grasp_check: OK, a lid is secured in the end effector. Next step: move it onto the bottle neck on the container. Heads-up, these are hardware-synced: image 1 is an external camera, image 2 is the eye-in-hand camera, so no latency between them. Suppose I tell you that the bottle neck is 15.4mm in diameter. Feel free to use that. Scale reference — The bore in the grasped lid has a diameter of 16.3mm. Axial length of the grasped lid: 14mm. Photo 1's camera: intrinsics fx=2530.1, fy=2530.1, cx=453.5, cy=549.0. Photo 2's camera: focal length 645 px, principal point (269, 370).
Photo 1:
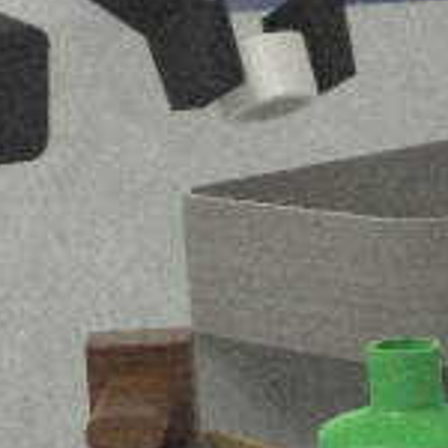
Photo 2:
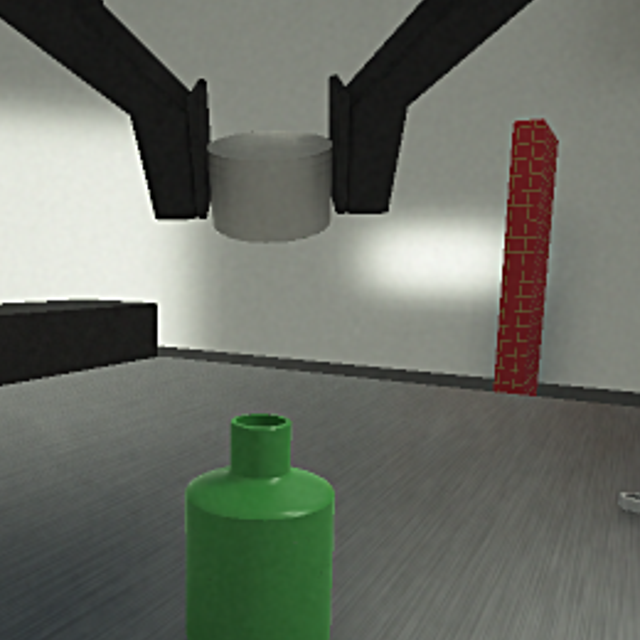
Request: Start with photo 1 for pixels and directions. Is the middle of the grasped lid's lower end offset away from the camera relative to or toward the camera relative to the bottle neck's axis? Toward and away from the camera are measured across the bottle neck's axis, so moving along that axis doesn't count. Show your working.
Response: Photo 1: bottom at (271, 109), bottle neck at (403, 344)
Photo 2: bottom at (271, 222), bottle neck at (260, 420)
Let g be the gap along the axis, d the offset away from photo 1's camera, and s the offset to the right in photo 1
s ≈ -25.2 mm
In photo 1 it looks 51.4 mm out along the axis: 0.98 g + 0.22 d + 0.01 s = 51.4
In photo 2 it looks 1.5 mm across the axis (right is positive): -0.63 d - 0.78 s = 1.5
Solving: g = 46.2 mm, d = 28.8 mm
Answer: Away

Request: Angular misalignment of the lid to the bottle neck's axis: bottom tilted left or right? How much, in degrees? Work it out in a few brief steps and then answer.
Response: Bottom at (271, 109)
10 mm back along its center line: (259, 65)
If it were straight, that would be at (268, 62)
The difference has a component of 9.5 px left
At about 4.69 px/mm, that's 9.5 / 4.69 = 2.0 mm
Its tail end leans asin(2.0 / 10) = 12° that way, so its bottom points right
Answer: Right, 12°

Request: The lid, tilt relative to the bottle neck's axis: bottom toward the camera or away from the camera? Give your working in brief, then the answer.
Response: If it were straight, the lid would be seen about 83° from end-on
It's seen about 102° from end-on
Its tail end leans 102 - 83 = 19° away from the camera, so its bottom points toward the camera
Answer: Toward

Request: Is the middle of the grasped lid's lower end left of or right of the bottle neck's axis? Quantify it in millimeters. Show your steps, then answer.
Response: Bottom at (271, 109), bottle neck at (403, 344)
Gap along the axis ≈ 46.4 mm
Pushed straight on, it lands at (284, 322)
Its miss has a component of 117.8 px left
Scale that way ≈ 4.67 px/mm
Offset = 117.8 / 4.67 = 25.2 mm
Answer: Left, 25.2 mm

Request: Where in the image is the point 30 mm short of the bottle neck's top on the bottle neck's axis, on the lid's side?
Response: (396, 201)

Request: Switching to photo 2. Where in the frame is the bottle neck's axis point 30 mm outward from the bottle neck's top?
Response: (262, 300)

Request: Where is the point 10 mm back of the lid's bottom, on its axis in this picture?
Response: (270, 166)

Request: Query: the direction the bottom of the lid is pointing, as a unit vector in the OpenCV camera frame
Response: [0.03, 0.85, 0.53]

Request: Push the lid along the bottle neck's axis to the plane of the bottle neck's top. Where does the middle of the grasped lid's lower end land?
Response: (268, 468)
